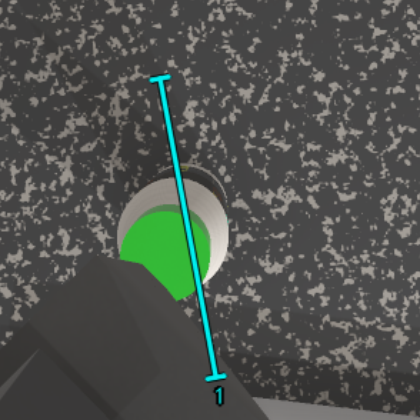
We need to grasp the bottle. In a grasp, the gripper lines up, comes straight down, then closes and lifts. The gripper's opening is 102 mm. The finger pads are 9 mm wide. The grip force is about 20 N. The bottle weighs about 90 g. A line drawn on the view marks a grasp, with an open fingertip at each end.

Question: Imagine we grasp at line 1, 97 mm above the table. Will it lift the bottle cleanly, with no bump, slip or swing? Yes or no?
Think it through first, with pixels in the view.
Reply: Open fingertips: (160, 78) and (215, 377)
Way in: clear.
The fingers overlap it by 20 mm from their tips.
Width at the pads: 27 mm
Once gripped, the pads press on it about 10° from head-on.
Weight: about 90 g
Center of mass: (177, 223), 7 mm horizontally from the middle of where it's gripped
The pads can hold that.
Answer: Yes
